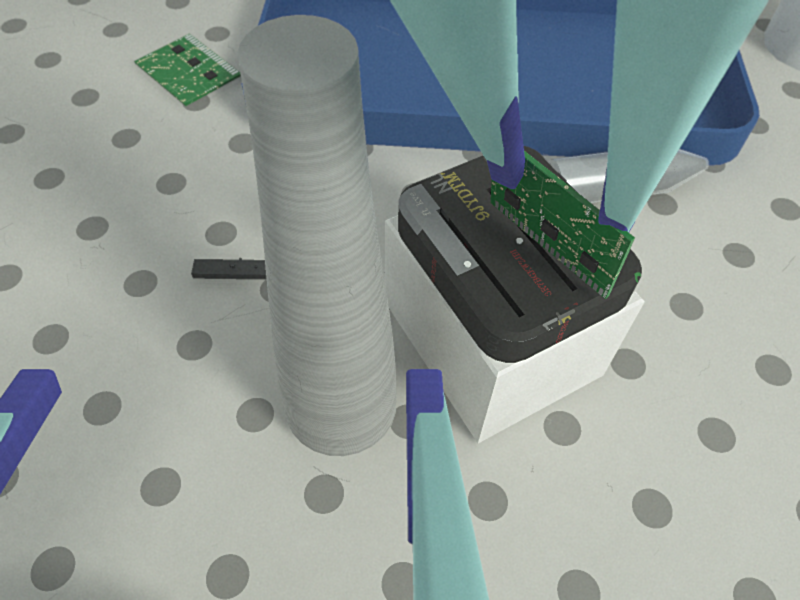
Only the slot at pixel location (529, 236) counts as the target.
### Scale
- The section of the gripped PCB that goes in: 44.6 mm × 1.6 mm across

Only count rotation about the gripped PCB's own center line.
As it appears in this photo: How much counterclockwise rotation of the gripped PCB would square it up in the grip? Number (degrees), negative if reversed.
+14
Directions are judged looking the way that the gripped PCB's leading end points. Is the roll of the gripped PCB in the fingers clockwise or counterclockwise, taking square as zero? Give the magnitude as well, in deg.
14° clockwise
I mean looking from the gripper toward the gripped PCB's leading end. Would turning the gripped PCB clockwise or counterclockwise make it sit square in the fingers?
counterclockwise
